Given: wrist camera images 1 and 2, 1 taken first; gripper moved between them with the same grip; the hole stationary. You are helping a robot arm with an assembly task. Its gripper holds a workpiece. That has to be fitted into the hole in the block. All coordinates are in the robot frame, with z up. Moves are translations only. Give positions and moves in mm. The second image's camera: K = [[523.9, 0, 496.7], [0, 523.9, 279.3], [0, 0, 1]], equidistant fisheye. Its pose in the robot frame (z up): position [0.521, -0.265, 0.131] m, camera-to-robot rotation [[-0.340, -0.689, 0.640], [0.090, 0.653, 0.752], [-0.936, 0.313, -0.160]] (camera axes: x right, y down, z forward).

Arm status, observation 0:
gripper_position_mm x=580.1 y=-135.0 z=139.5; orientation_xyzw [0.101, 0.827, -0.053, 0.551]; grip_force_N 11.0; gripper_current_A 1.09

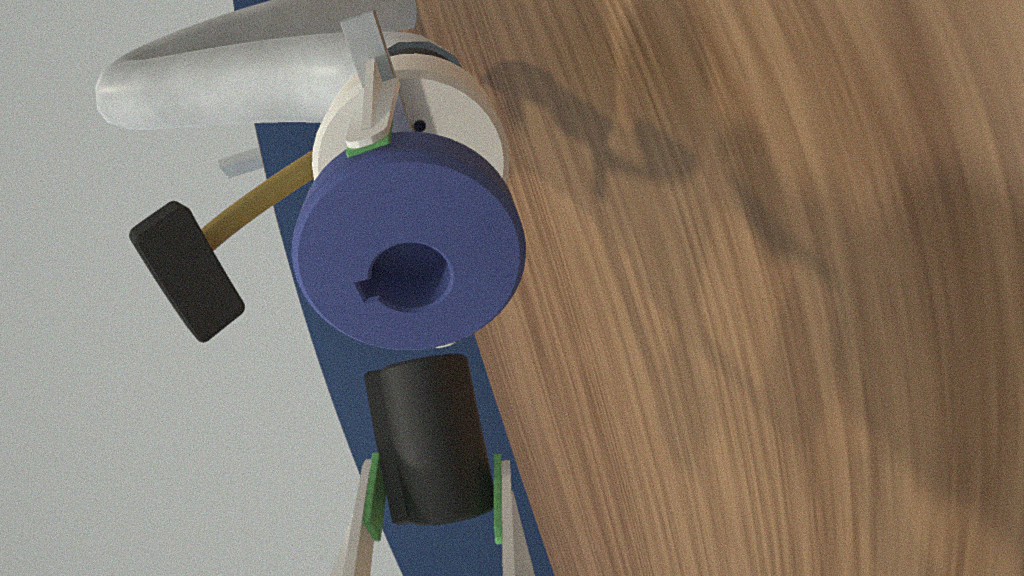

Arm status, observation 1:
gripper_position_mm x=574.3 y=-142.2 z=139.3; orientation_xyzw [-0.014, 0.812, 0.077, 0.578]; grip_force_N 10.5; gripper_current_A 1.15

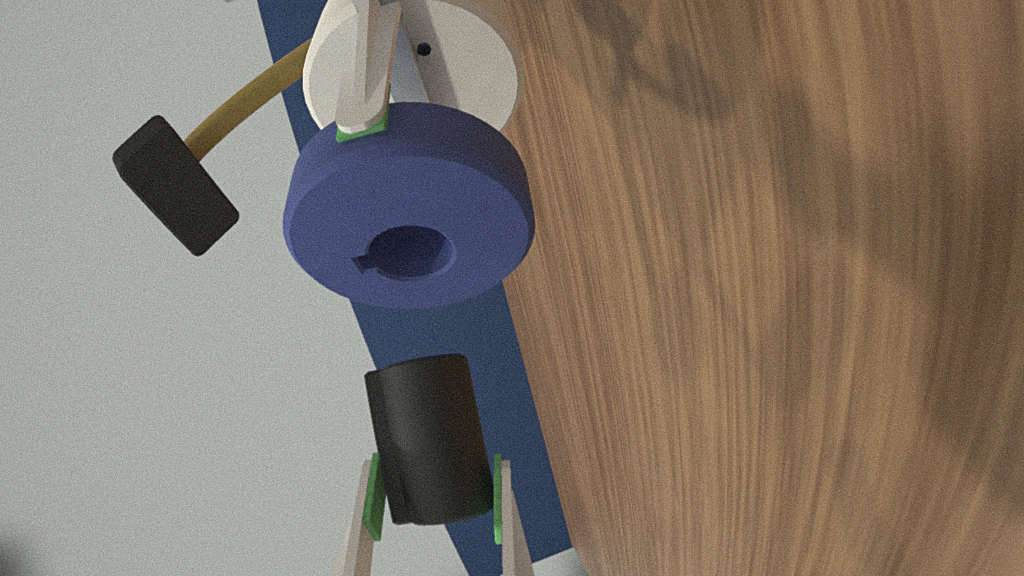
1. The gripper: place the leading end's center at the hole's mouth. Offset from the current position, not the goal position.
x=29.1 y=-8.9 z=-6.0

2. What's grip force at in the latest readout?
10.5 N

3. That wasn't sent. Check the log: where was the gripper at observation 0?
x=580.1 y=-135.0 z=139.5
